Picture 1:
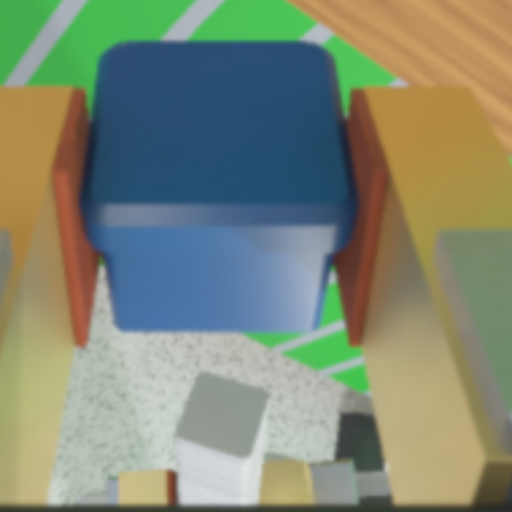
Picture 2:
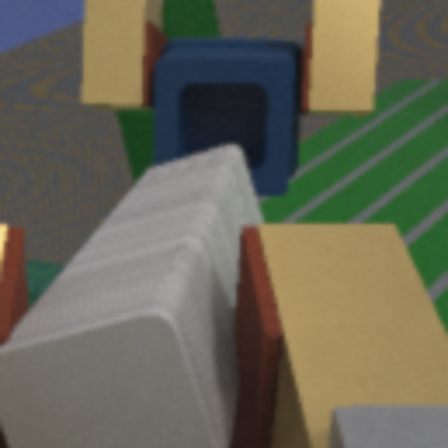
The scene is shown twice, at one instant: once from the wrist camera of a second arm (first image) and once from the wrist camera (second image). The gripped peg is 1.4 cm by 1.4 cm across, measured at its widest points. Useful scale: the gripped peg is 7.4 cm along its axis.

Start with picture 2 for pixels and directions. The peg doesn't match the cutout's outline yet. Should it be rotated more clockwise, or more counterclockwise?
It should be rotated more clockwise.
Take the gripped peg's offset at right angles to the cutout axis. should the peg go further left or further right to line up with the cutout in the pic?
further left
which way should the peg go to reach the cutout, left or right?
left
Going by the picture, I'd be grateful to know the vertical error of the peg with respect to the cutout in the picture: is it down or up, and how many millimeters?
Down, 1.3 mm
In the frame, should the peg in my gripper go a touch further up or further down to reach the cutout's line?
up
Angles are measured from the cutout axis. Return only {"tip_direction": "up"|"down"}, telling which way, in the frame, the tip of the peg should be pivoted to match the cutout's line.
{"tip_direction": "up"}
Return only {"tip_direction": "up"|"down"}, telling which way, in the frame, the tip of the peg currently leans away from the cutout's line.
{"tip_direction": "down"}
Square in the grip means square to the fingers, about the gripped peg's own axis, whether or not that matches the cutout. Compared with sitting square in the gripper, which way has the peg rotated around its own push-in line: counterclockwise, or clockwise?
It has rotated counterclockwise, by 18 degrees.
